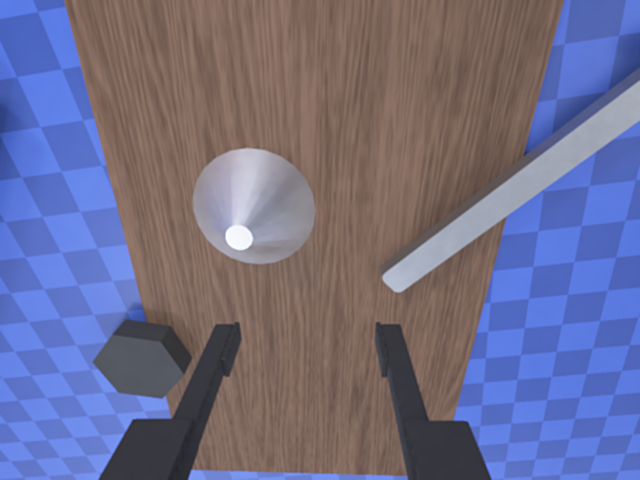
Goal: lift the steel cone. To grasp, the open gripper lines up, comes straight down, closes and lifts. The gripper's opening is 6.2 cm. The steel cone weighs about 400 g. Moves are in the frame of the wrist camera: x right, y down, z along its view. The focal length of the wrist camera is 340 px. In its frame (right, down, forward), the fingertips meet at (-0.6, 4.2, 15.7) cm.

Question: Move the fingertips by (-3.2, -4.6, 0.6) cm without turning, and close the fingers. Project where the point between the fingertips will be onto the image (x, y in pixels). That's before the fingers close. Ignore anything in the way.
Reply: (240, 230)

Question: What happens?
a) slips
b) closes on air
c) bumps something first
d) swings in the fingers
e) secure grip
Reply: a
